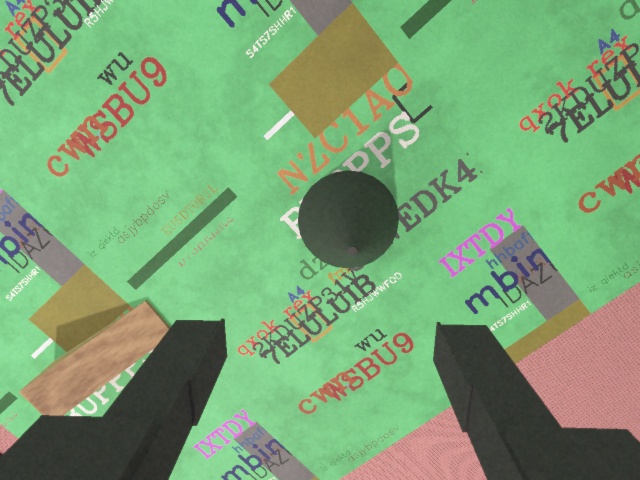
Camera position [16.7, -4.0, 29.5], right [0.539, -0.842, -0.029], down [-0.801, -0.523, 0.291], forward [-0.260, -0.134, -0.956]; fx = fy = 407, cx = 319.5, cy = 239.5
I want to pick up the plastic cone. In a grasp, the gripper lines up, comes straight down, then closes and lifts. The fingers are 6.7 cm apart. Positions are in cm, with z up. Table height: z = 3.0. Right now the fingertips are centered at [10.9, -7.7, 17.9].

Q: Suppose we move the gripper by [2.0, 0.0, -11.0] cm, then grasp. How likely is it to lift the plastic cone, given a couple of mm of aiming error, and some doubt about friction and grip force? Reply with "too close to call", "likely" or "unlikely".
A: unlikely

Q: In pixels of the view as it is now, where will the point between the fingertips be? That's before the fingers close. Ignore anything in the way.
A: [350, 210]

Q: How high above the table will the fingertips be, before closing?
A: 3.9 cm

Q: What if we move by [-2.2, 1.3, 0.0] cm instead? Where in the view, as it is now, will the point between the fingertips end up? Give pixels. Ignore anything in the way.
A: [262, 368]
